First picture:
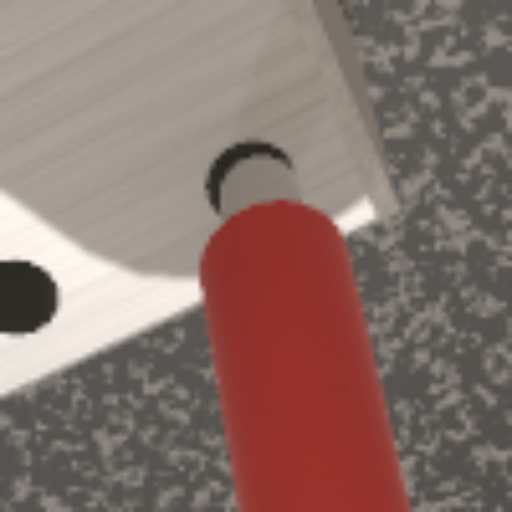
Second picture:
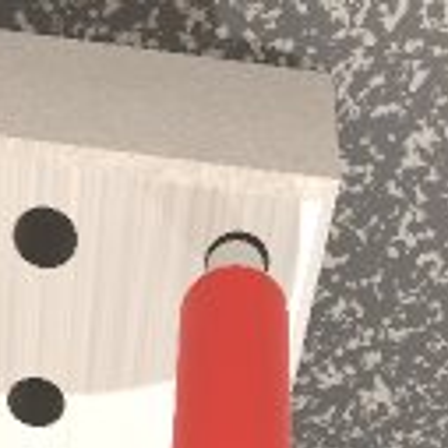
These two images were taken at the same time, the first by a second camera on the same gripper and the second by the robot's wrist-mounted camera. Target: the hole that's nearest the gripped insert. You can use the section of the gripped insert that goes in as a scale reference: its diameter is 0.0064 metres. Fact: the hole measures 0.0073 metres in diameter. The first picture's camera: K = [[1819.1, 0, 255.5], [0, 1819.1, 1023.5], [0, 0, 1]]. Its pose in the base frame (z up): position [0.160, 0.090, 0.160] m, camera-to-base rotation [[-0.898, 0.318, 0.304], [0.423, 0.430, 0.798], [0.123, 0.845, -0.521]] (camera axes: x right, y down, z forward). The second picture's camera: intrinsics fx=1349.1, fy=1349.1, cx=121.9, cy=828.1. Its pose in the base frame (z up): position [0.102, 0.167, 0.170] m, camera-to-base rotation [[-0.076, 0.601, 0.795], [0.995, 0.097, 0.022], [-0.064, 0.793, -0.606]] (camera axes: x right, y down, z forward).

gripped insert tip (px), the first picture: (258,191)
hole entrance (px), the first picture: (250,183)
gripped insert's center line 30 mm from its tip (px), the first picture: (311,449)
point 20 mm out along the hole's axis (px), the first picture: (283,346)
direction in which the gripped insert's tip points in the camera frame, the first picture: [-0.12, -0.85, 0.52]
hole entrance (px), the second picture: (237,262)
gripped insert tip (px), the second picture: (235,266)
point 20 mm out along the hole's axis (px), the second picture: (234,366)
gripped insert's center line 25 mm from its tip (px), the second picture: (232,401)
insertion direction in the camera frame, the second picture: [0.06, -0.79, 0.61]
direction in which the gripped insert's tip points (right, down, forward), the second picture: [0.06, -0.79, 0.61]
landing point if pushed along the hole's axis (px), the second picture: (235,257)
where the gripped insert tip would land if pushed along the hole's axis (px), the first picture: (255,177)
